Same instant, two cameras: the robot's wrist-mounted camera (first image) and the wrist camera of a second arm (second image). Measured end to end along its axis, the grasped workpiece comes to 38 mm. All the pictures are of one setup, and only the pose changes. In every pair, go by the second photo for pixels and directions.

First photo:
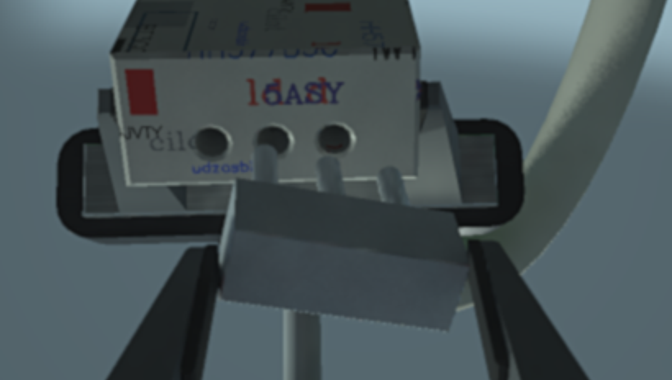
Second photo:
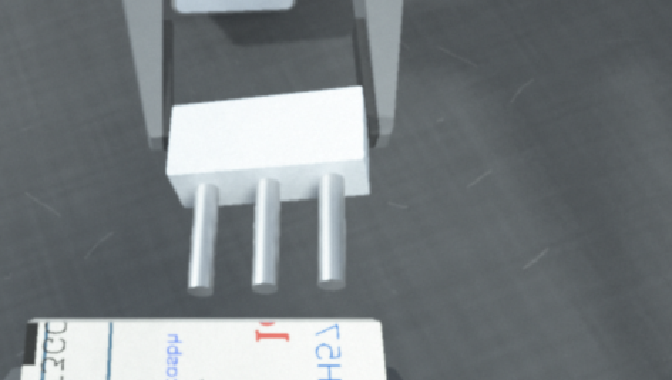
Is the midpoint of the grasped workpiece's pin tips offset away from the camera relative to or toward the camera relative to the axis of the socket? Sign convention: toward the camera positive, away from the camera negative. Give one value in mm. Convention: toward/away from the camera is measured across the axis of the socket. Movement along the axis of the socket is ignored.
0.3
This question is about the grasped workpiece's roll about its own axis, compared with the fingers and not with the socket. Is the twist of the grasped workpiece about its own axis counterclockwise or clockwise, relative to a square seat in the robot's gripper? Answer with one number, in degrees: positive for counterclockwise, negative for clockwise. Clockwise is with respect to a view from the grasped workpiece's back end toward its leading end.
-14
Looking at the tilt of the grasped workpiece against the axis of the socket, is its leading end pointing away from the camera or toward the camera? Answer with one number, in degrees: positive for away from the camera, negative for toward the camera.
-1
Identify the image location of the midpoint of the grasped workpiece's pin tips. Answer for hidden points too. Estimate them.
[264, 288]

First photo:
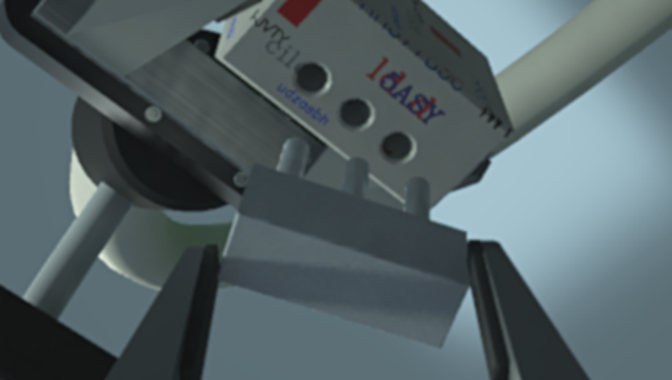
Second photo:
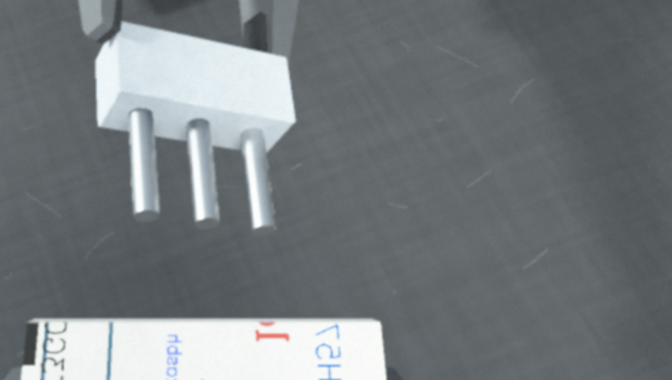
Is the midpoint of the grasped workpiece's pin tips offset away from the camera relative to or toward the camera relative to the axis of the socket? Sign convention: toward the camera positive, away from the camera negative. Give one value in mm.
0.3
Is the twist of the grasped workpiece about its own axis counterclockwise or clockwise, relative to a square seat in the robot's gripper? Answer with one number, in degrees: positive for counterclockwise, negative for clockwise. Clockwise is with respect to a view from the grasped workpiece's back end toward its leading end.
-19
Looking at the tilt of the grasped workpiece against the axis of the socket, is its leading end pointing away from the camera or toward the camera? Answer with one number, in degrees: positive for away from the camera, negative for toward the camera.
2
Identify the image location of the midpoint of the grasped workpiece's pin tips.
[206, 223]

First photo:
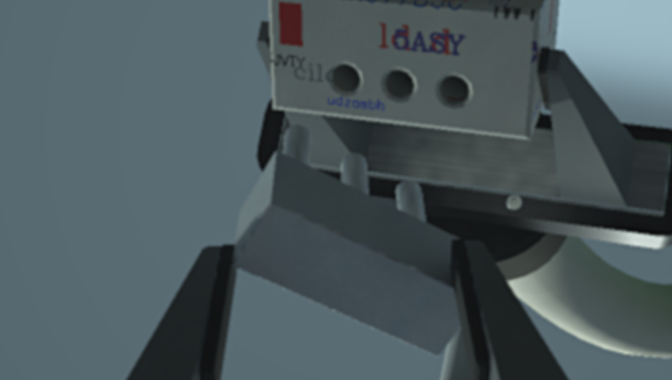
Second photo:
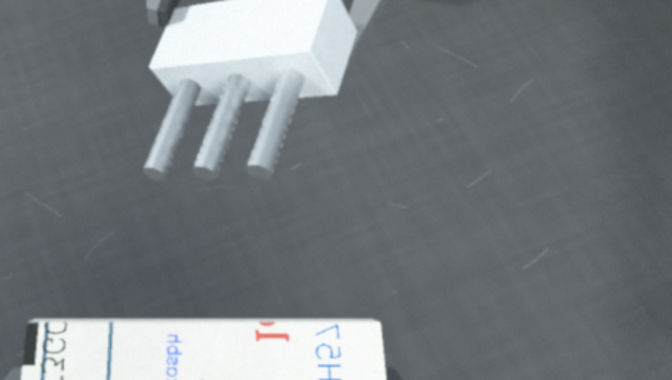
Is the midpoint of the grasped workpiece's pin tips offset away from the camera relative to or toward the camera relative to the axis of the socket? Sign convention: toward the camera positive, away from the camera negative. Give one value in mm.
4.2
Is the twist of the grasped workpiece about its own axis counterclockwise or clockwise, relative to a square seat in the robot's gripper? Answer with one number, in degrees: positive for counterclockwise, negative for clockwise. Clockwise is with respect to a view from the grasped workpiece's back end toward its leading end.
-30
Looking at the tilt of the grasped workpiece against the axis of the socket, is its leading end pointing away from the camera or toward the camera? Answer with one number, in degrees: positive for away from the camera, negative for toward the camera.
3
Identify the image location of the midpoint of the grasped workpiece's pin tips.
[204, 173]
